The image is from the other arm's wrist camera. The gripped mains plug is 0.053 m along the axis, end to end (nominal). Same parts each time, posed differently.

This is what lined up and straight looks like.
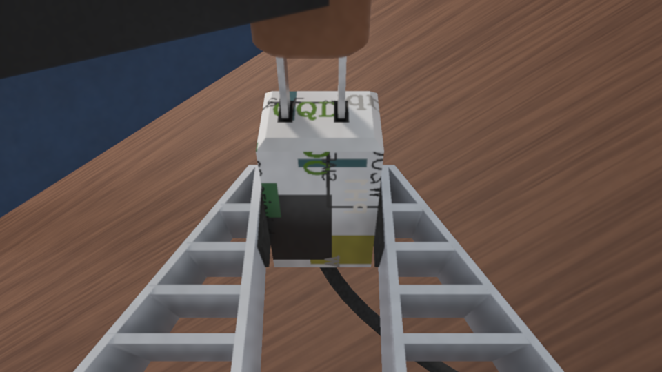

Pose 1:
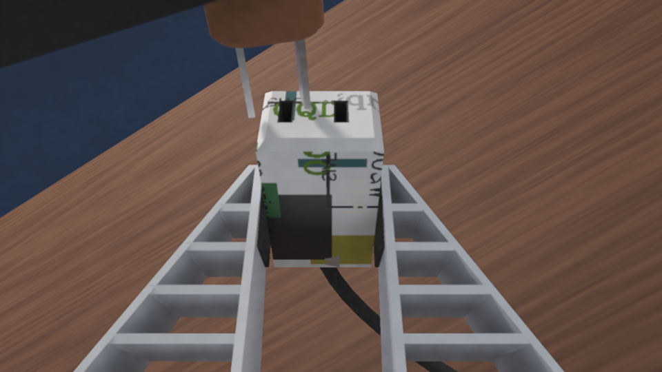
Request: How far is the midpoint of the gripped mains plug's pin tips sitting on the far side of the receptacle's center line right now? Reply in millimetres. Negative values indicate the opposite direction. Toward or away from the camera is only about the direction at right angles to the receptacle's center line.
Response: 1.2
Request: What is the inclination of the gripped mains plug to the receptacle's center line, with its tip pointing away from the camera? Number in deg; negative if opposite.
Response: -7
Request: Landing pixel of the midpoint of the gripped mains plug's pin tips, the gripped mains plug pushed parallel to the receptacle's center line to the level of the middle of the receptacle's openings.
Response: [278, 110]

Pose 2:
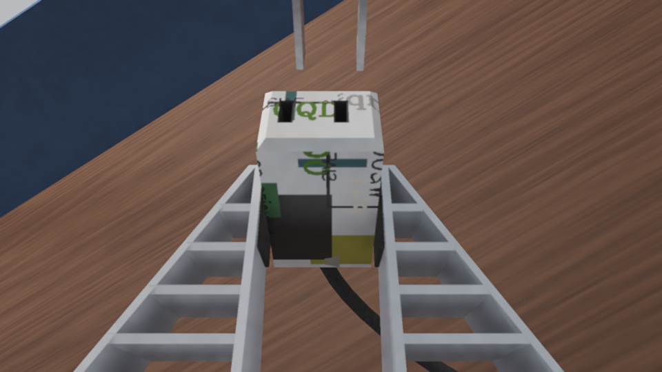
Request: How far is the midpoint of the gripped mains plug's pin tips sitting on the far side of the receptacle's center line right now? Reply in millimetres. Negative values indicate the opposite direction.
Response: 2.2
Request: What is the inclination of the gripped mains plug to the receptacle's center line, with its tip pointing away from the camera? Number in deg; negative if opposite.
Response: 0
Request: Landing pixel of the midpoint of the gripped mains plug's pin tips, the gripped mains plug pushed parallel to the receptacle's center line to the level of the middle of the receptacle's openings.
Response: [330, 105]

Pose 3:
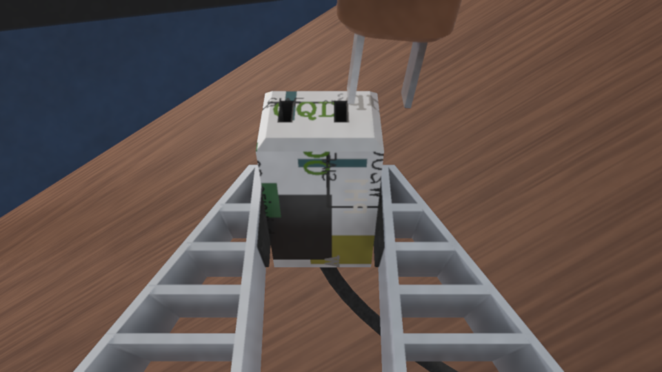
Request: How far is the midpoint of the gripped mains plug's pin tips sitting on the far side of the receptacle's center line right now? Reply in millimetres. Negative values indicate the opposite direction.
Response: 1.4
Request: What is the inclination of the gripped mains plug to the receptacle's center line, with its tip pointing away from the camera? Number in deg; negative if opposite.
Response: -3
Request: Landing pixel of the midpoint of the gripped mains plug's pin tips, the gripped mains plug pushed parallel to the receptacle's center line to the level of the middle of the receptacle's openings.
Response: [377, 108]

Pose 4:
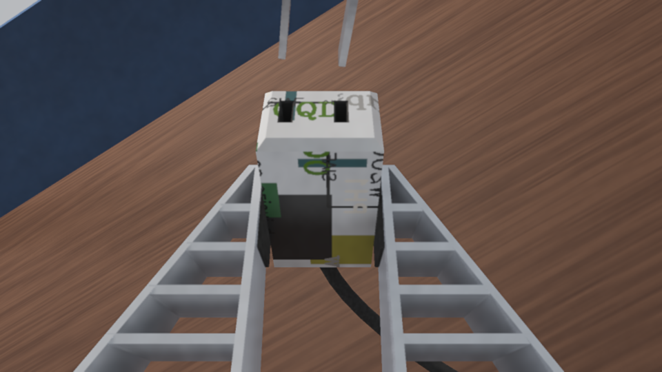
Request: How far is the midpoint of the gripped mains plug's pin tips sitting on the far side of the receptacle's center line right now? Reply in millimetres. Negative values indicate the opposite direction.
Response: 2.9
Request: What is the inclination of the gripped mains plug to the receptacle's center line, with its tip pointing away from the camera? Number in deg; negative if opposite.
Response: 1
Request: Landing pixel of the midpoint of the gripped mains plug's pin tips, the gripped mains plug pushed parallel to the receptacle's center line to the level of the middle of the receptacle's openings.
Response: [313, 103]
